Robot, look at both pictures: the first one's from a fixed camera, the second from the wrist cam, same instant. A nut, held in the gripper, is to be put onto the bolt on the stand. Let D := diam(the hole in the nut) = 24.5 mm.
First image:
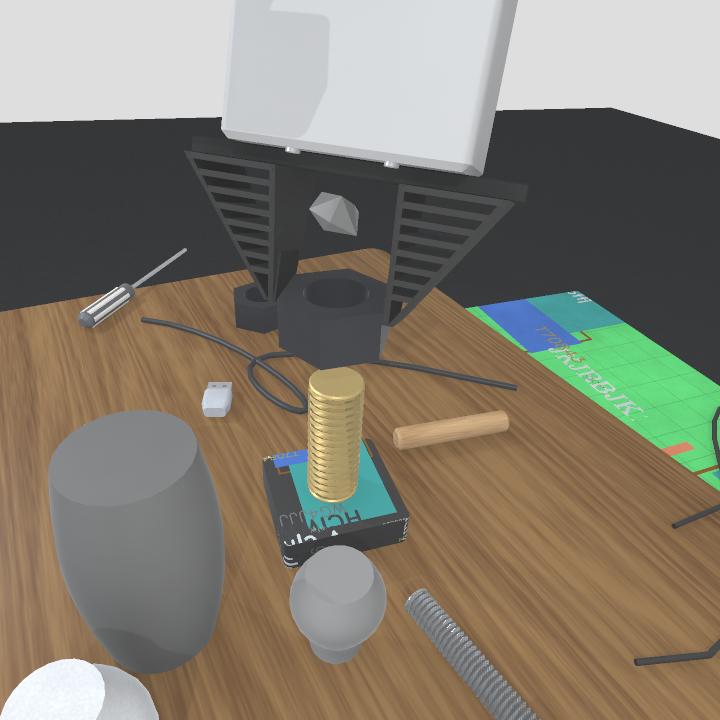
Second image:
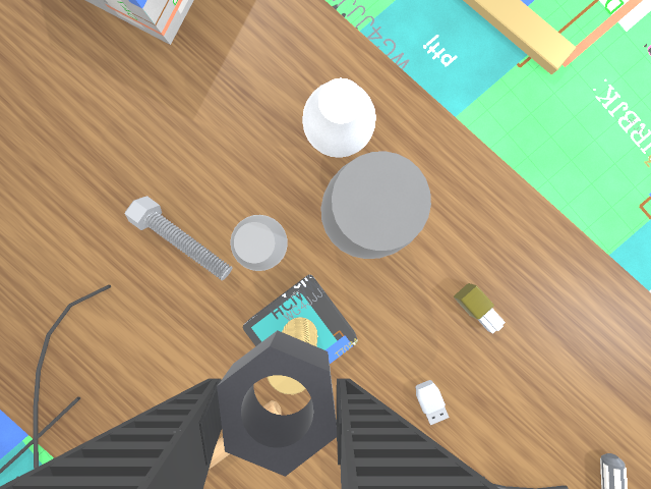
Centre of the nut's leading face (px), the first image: [335, 339]
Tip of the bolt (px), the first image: [336, 380]
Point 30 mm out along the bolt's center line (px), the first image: [339, 317]
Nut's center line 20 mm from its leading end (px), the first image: [336, 293]
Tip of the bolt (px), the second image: [289, 370]
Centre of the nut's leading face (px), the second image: [284, 384]
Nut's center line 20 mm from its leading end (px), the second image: [277, 410]
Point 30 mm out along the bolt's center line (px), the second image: [280, 402]
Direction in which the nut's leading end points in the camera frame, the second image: [-0.02, 0.00, 1.00]
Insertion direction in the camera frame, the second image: [0.00, 0.00, 1.00]
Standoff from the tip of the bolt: 21.7 mm
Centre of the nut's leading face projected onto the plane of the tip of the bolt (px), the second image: [290, 364]
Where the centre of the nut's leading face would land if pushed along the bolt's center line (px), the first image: [333, 384]
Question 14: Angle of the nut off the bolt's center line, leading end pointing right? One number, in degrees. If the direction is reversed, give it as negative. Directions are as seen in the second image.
-1
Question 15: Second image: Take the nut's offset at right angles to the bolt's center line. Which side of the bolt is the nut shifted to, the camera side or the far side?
The camera side, 3.0 mm.
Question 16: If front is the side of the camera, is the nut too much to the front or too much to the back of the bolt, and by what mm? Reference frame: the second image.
Too much to the front, 3.0 mm.
